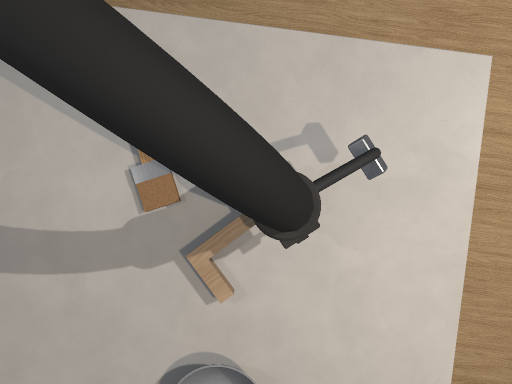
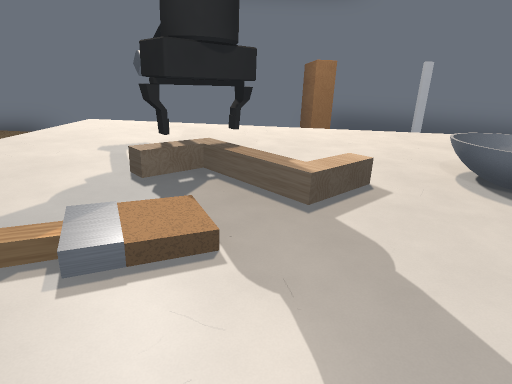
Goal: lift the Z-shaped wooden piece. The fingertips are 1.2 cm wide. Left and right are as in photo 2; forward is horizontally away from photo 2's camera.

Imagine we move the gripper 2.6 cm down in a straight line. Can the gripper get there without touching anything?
No.
